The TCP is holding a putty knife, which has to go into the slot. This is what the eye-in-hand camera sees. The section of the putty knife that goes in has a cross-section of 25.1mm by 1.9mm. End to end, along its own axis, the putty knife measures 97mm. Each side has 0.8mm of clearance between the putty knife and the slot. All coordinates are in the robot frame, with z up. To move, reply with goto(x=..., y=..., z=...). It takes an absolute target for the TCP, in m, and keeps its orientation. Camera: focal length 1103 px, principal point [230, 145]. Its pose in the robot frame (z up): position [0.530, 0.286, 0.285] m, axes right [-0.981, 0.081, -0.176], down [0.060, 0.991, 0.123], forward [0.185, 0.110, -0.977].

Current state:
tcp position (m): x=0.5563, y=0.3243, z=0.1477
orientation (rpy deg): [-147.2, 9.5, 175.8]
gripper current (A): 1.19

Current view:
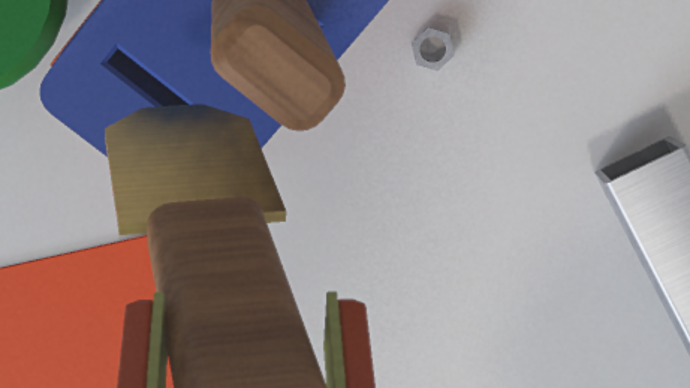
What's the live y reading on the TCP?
0.3243
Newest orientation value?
[-147.2, 9.5, 175.8]
